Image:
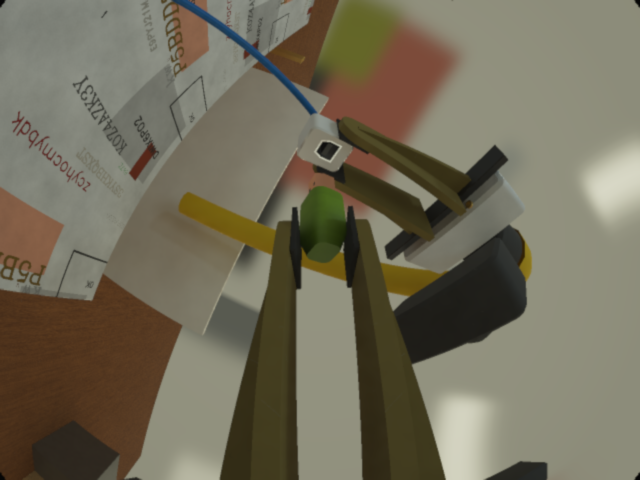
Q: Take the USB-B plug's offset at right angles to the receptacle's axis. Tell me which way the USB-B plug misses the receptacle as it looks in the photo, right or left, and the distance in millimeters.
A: Left, 3.7 millimeters
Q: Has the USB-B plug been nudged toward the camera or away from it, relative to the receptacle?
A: Away from it
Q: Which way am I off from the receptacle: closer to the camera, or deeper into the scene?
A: Deeper into the scene.
